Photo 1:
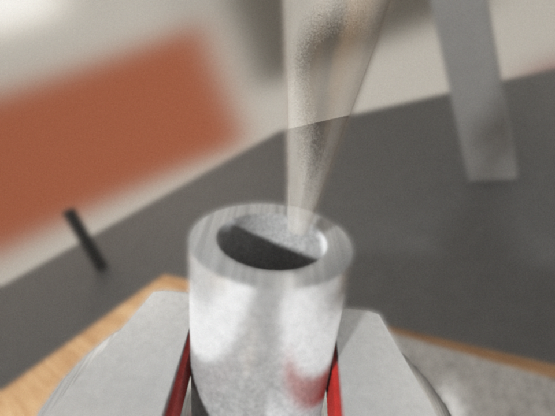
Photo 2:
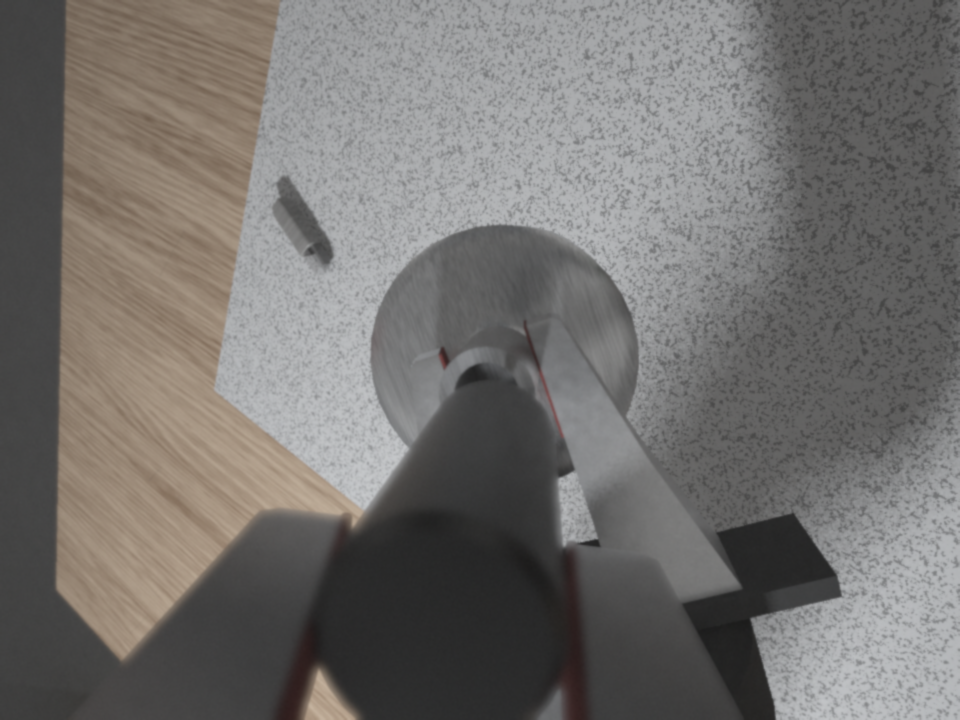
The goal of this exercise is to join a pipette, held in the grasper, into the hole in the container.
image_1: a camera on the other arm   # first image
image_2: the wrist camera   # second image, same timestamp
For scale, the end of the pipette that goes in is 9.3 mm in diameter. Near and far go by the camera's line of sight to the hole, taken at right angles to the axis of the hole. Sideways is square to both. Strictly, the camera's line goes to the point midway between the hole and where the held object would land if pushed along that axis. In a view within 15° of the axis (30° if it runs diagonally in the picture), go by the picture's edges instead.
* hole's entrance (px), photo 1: (271, 238)
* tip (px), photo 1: (298, 230)
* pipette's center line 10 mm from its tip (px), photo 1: (316, 124)
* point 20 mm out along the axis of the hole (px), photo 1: (292, 16)
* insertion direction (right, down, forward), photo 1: [-0.08, 0.90, 0.43]
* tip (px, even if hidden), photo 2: (502, 403)
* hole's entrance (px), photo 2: (486, 394)
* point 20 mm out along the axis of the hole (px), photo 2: (471, 429)
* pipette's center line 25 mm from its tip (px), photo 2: (490, 444)
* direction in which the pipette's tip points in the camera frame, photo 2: [0.10, -0.14, 0.99]
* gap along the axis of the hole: 2.1 mm
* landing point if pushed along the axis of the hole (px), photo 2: (503, 399)
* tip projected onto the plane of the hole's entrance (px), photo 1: (296, 249)
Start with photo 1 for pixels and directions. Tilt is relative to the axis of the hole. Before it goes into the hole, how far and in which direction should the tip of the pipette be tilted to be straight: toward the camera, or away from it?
2.2° away from the camera
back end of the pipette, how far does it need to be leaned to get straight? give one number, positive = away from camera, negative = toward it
-2.2°
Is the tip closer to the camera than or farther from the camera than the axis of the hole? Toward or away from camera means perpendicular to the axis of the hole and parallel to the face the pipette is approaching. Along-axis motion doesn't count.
closer
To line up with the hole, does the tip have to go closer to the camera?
no
